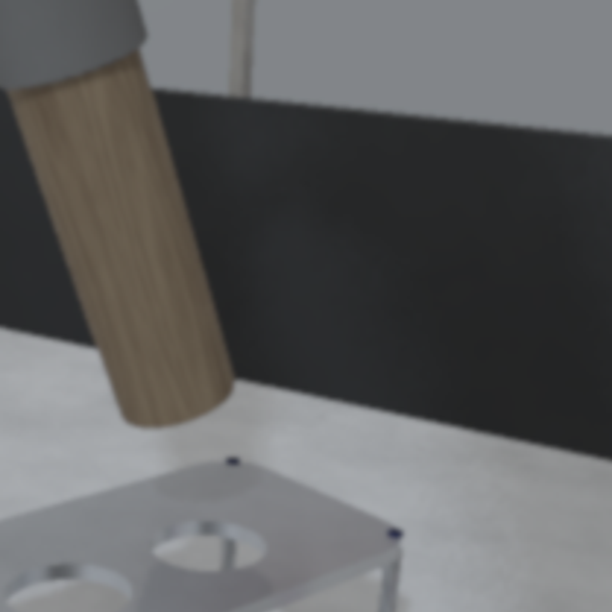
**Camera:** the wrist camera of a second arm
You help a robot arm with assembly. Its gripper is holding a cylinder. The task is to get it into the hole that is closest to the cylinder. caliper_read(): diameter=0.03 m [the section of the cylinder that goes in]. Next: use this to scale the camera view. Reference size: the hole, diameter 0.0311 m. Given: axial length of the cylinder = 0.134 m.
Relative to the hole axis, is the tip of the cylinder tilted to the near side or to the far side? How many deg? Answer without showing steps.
Far side, 9.2 deg

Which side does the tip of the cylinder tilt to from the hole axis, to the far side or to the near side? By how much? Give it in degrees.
Far side, 9.2 deg

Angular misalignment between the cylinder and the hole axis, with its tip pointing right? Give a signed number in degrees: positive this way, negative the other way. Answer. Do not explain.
17.0

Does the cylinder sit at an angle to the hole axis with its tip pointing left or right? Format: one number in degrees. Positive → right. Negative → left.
17.0

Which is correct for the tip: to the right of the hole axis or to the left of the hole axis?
Left

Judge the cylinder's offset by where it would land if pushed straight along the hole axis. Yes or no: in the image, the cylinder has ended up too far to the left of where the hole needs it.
Yes

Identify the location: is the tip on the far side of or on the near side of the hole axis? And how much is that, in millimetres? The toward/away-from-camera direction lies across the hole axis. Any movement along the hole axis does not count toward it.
Near side, 0.2 mm

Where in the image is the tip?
(177, 397)

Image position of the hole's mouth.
(208, 545)

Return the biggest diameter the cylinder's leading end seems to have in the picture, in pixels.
119 px

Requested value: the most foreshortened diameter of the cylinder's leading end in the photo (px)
52 px

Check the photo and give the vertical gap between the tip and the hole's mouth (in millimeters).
40.9 mm

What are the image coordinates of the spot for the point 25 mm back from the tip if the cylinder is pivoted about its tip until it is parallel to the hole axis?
(180, 299)

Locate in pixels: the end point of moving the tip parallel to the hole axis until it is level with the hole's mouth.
(173, 544)

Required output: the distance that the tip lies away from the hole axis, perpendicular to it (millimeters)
9.2 mm
